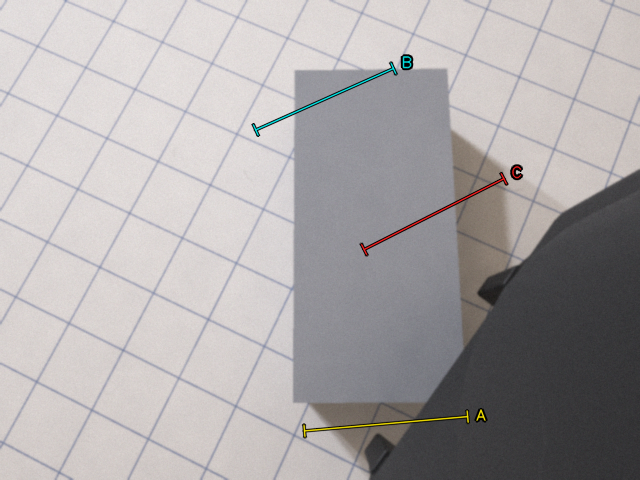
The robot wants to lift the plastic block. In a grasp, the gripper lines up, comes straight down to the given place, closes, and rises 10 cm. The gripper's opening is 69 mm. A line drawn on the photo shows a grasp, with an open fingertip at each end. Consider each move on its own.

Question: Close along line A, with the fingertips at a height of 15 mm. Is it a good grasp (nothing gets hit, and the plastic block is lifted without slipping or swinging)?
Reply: No

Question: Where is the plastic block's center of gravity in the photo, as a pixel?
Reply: (370, 236)

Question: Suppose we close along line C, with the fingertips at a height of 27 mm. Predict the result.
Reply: A finger hits the plastic block on the way in.
